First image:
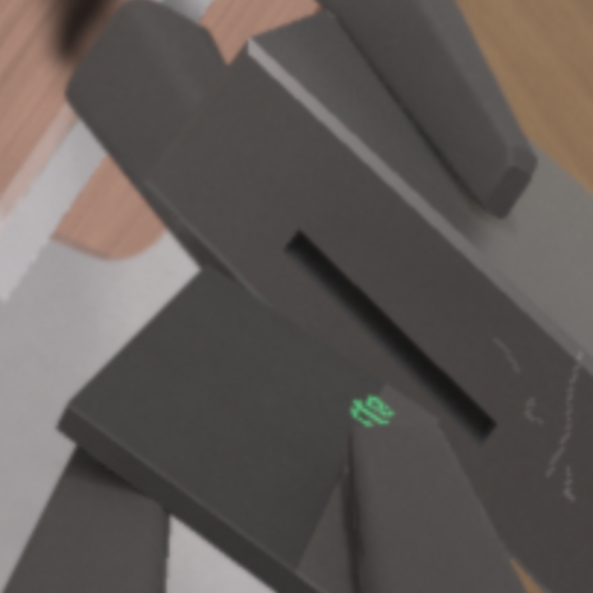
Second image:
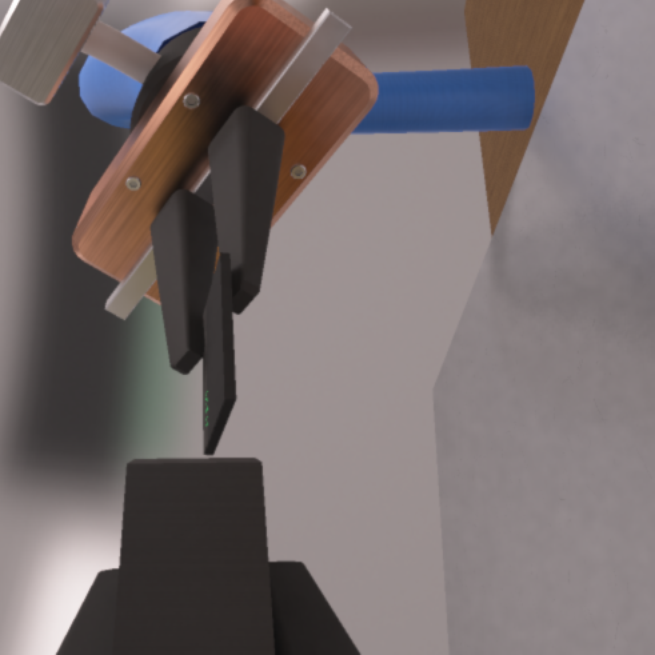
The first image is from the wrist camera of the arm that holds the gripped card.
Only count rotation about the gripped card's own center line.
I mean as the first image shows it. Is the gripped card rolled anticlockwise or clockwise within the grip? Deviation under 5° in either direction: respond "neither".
Clockwise
